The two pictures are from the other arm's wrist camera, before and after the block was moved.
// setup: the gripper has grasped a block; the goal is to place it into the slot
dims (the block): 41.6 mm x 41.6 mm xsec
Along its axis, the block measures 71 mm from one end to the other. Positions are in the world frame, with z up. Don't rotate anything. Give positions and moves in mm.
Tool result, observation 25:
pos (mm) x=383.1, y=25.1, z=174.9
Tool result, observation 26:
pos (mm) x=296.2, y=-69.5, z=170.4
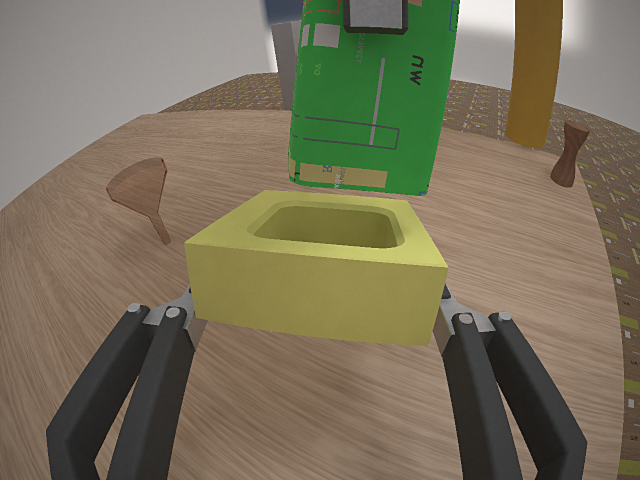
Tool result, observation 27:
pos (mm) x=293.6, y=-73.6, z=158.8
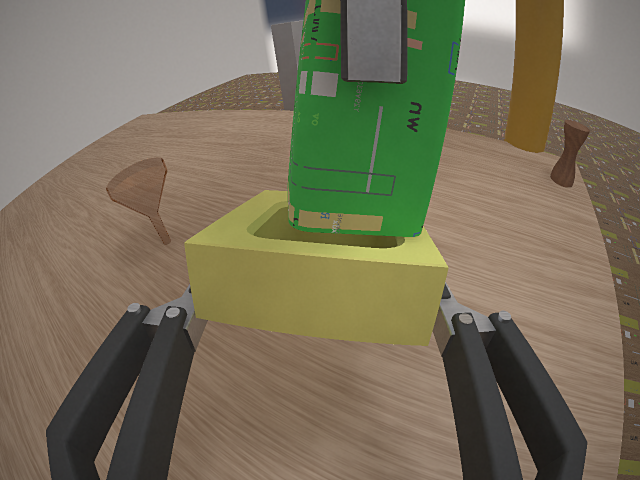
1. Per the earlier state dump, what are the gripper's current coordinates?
x=293.6, y=-73.6, z=158.8
